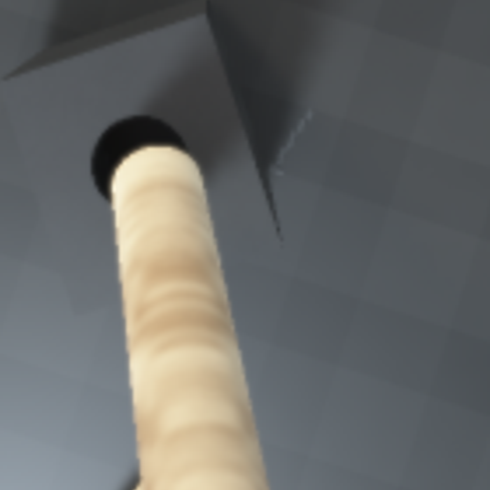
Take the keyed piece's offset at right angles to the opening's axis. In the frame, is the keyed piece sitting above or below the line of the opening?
Below

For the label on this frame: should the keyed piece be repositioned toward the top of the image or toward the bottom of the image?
Top

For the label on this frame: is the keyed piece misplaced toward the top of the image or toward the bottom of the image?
Bottom

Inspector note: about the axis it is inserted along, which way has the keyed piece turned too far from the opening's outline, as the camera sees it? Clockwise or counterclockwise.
clockwise

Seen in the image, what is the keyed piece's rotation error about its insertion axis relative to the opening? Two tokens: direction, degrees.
clockwise 17.4

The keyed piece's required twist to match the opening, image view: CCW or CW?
CCW

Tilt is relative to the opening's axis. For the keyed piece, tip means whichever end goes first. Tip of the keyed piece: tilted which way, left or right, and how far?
6.6° to the left

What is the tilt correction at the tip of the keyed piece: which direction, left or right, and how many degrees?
Right, 6.6°

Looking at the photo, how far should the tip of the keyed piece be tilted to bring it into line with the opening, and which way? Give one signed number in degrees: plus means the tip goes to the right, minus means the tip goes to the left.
6.6°

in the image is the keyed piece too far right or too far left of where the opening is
too far right

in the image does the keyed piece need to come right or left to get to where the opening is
left

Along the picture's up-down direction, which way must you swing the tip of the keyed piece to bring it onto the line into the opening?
Downward
